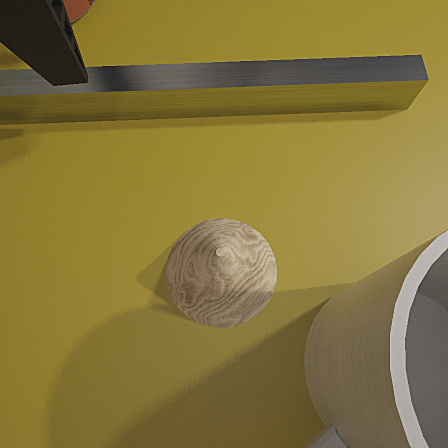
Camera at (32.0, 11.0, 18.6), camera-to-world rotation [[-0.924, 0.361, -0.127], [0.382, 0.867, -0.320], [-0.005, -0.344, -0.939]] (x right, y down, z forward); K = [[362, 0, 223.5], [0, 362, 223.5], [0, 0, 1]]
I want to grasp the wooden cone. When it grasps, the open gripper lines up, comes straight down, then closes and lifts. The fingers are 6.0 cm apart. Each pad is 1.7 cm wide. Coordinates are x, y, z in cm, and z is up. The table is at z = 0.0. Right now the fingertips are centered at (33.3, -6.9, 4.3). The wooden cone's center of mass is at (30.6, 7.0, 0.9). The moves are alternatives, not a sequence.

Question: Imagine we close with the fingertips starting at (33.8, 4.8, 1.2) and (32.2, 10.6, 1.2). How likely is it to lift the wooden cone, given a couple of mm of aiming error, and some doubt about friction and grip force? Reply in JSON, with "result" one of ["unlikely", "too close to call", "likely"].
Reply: {"result": "unlikely"}

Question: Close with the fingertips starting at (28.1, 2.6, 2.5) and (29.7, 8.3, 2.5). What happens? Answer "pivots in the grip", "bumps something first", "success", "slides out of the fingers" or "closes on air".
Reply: slides out of the fingers
